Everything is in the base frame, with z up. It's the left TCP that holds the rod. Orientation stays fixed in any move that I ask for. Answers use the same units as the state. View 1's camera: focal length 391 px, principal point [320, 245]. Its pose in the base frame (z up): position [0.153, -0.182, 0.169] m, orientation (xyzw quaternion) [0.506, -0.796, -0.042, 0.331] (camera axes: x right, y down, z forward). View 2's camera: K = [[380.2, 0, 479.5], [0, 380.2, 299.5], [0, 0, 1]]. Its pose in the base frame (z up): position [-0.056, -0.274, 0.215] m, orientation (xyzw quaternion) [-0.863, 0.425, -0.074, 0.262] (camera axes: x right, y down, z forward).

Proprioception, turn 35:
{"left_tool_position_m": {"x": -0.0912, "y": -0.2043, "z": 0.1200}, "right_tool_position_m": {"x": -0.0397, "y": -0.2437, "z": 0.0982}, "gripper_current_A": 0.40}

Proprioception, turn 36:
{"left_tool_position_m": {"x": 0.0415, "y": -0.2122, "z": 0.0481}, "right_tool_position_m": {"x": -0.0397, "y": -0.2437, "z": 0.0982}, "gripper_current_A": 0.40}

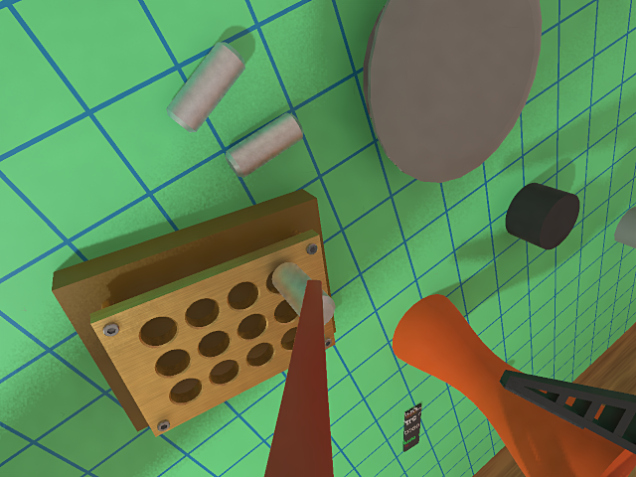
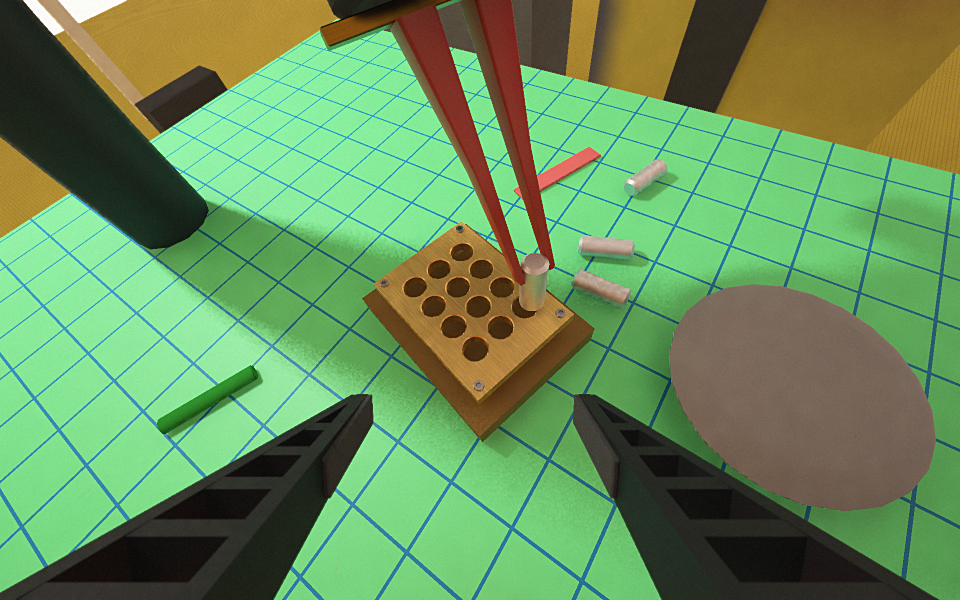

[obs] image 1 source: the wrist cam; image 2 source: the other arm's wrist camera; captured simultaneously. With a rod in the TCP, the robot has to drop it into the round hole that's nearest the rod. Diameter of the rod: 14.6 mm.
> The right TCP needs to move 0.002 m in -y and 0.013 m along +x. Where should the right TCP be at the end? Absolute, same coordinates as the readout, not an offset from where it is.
{"x": -0.0267, "y": -0.2457, "z": 0.0982}

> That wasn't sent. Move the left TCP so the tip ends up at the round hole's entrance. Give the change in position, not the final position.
{"x": -0.0037, "y": 0.0024, "z": -0.0017}
